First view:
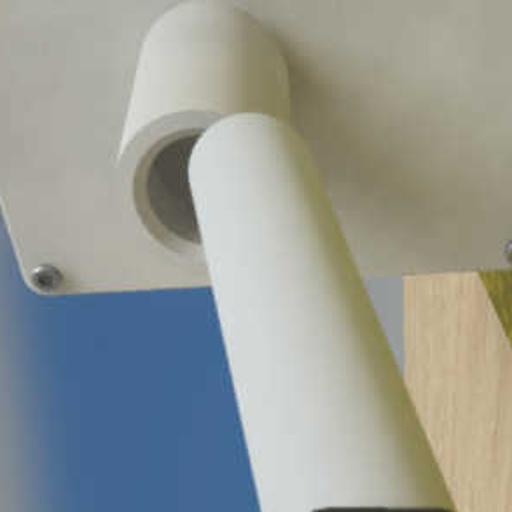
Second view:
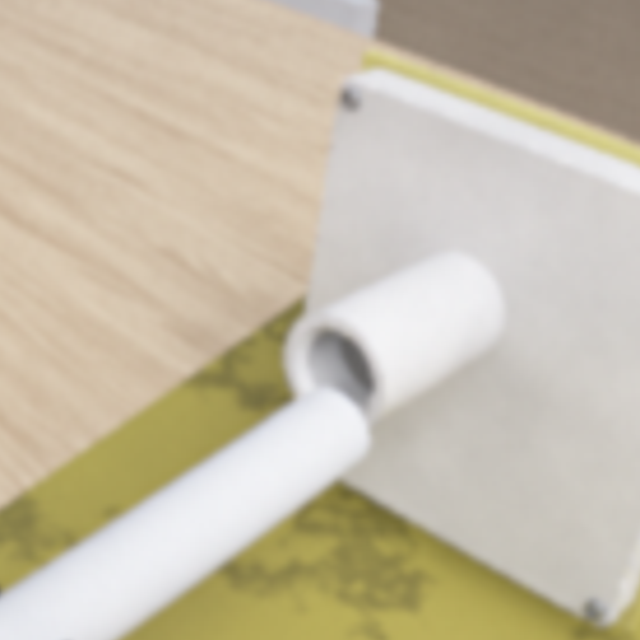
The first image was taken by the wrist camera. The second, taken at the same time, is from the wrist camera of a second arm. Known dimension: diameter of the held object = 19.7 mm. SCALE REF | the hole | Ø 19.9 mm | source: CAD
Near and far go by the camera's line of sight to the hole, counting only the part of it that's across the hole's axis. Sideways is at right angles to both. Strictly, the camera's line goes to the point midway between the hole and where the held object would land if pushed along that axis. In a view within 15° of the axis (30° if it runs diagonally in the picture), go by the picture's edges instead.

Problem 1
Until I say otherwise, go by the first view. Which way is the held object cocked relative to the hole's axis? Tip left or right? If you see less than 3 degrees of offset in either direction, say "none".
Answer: Left
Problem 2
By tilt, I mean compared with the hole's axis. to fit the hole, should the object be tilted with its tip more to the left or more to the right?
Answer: right
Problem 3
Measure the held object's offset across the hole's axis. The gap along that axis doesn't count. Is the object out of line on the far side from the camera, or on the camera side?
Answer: On the camera side, 8.0 mm.
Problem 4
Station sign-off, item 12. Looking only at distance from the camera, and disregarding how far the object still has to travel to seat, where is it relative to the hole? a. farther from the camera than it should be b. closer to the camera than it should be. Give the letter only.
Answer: b
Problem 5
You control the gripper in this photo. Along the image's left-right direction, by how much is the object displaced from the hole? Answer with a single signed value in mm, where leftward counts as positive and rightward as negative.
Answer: -7.1 mm
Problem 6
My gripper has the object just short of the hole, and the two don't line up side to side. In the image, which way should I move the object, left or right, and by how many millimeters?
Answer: Left, 7.1 mm
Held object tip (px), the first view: (252, 174)
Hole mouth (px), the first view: (207, 198)
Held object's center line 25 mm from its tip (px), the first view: (277, 255)
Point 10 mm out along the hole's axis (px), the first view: (205, 227)
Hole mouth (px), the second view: (334, 374)
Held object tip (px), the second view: (335, 425)
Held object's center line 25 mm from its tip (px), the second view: (261, 478)
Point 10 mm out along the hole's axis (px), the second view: (307, 388)
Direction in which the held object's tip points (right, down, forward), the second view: [0.67, -0.35, 0.66]
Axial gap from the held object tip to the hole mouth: 6.2 mm
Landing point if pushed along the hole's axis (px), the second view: (351, 416)
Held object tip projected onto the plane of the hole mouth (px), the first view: (252, 157)
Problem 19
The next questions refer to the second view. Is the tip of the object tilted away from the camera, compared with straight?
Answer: No
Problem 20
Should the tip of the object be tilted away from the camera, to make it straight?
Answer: Yes
